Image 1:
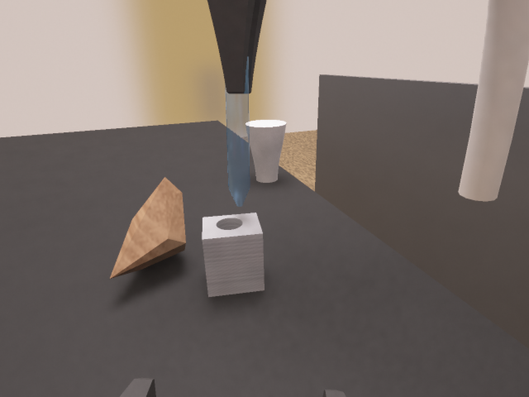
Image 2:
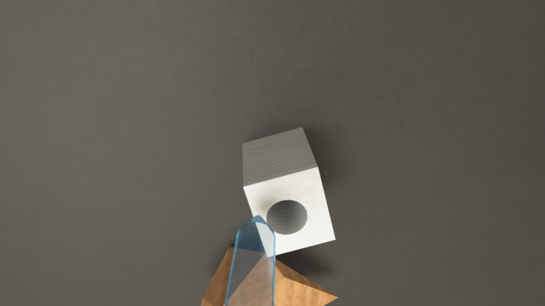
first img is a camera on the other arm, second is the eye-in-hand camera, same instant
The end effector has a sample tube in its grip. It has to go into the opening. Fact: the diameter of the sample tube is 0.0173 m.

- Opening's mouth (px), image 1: [229, 223]
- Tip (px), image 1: [239, 205]
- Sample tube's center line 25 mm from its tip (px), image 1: [238, 176]
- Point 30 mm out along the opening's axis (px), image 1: [226, 188]
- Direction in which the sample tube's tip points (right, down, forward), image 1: [0.00, 0.95, 0.30]
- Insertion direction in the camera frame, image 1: [0.02, 0.92, 0.39]
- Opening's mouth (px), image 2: [286, 217]
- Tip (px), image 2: [258, 218]
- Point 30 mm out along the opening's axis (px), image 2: [294, 256]
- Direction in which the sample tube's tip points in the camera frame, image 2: [0.02, -0.41, 0.91]
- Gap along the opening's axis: 8.9 mm
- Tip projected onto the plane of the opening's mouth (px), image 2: [257, 208]
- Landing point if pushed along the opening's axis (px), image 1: [240, 215]

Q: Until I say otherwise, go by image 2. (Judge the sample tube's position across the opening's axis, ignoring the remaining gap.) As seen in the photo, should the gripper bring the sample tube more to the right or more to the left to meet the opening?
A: It should bring it more to the right.

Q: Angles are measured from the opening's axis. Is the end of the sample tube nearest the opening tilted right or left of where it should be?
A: right

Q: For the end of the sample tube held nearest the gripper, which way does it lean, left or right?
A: left

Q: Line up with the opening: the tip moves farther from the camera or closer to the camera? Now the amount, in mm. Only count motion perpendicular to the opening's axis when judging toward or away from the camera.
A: 7.7 mm farther

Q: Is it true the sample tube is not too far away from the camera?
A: Yes

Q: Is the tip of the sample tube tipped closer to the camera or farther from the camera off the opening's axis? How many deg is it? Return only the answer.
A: 1 degree farther

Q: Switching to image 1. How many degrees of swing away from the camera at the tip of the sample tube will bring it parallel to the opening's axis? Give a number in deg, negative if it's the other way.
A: +5

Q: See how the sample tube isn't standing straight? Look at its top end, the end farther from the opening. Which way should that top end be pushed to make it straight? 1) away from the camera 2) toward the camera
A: 2

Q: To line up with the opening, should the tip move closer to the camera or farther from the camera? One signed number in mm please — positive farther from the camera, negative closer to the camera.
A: -13.2
